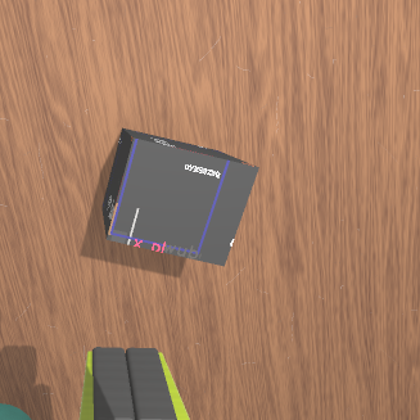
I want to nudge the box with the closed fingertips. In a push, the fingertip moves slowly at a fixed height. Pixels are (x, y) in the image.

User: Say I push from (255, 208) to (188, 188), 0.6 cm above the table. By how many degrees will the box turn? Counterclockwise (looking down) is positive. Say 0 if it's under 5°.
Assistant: 0
